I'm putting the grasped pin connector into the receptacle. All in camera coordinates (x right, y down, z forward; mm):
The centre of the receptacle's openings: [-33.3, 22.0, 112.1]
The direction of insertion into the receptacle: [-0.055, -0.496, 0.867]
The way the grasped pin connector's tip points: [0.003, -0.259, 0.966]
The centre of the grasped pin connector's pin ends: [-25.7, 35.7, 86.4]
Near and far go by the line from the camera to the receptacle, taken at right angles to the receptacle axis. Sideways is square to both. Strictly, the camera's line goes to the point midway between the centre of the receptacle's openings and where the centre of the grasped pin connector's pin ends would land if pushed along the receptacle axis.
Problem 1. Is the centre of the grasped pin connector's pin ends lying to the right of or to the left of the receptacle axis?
Right

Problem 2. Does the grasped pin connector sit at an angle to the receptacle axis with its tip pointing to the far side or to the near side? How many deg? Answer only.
13° to the far side

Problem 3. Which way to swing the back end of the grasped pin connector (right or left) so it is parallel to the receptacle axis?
Right

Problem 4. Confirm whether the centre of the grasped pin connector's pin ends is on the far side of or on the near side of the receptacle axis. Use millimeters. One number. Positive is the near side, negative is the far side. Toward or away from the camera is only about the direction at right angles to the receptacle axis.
+2.8
